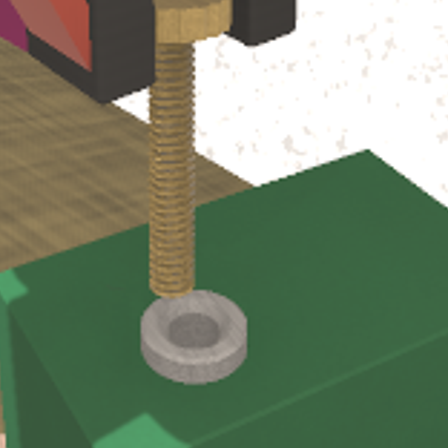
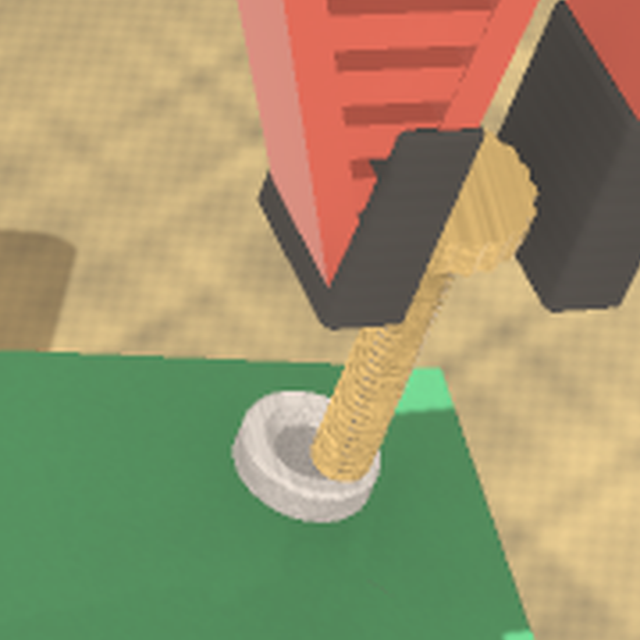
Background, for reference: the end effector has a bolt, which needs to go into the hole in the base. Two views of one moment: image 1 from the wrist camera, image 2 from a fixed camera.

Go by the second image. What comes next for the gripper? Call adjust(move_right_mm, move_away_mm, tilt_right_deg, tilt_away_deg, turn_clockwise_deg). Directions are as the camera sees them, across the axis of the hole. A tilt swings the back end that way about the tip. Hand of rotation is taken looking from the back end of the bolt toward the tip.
adjust(-2.4, 2.9, 0, 7, 0)
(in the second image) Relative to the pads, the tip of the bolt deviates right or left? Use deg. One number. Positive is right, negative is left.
5
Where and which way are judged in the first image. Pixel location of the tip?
[171, 286]
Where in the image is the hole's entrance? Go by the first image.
[193, 322]
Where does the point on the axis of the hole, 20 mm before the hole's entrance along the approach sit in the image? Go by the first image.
[192, 161]
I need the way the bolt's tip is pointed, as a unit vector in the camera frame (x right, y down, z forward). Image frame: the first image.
[0.01, 0.97, 0.26]
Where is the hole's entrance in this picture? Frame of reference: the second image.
[313, 441]
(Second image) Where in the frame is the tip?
[340, 458]
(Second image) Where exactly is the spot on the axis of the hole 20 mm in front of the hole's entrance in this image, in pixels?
[392, 259]
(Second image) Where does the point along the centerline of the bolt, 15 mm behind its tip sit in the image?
[391, 337]
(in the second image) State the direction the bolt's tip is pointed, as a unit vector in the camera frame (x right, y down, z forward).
[-0.26, 0.73, 0.63]
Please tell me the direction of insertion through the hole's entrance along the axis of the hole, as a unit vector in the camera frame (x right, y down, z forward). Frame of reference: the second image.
[-0.30, 0.80, 0.53]
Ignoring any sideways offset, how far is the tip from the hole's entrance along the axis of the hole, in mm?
2.3 mm
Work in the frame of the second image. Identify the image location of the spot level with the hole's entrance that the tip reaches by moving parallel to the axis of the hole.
[331, 478]
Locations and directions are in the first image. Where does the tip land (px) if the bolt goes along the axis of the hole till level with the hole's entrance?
[172, 303]
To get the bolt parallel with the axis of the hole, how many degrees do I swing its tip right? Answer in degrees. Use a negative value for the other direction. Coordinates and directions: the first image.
1
